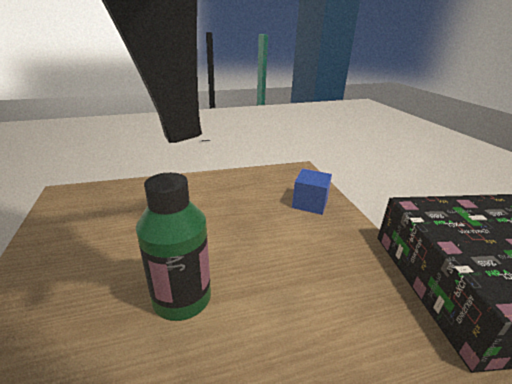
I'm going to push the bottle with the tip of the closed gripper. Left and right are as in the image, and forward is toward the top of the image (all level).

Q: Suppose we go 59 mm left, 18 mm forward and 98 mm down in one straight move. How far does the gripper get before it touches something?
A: About 45 mm
